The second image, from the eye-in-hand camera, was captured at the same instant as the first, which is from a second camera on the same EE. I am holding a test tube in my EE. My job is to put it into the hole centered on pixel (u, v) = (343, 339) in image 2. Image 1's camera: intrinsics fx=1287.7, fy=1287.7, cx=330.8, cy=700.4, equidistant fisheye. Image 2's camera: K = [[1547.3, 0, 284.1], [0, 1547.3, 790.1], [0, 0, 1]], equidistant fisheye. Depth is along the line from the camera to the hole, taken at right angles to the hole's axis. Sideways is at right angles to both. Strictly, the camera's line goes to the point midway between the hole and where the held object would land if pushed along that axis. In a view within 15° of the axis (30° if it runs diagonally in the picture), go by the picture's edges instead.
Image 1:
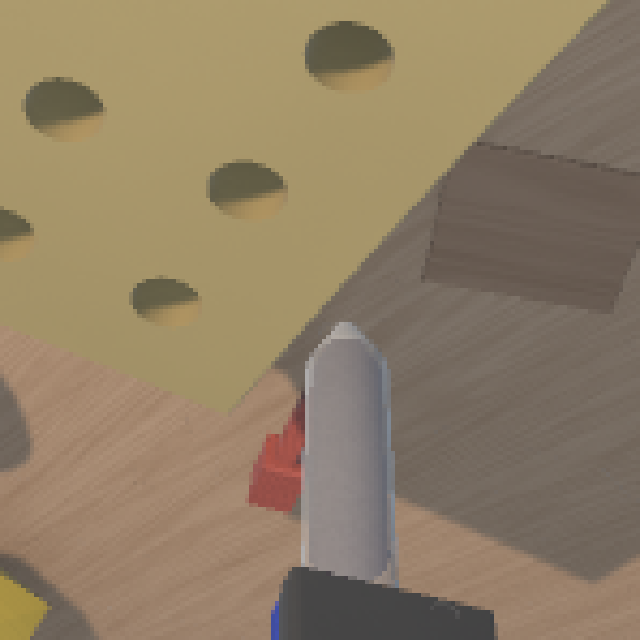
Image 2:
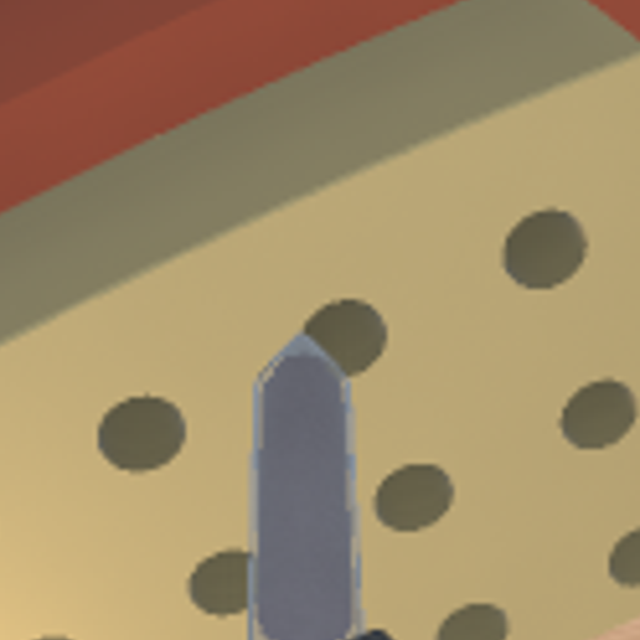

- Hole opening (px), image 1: (247, 191)
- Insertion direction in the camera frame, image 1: [0.10, -0.90, 0.43]
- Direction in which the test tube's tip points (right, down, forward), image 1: [0.00, -0.79, 0.62]
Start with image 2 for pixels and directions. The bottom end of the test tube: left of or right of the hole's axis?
Left
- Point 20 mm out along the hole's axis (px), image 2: (388, 428)
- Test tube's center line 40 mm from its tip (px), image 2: (305, 624)
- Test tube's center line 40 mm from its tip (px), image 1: (349, 563)
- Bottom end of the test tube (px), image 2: (301, 343)
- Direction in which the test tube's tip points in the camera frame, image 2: [0.00, -0.79, 0.62]
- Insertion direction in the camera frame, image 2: [-0.21, -0.70, 0.68]
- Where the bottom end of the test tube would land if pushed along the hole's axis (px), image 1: (361, 217)
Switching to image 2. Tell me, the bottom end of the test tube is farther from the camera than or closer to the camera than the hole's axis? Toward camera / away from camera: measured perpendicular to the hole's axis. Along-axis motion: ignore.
Closer
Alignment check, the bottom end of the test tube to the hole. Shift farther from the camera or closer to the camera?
Farther
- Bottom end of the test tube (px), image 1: (346, 329)
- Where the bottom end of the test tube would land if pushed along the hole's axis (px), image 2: (260, 257)
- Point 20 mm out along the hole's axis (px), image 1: (223, 300)
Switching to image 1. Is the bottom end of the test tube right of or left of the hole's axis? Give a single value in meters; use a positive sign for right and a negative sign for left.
0.0152
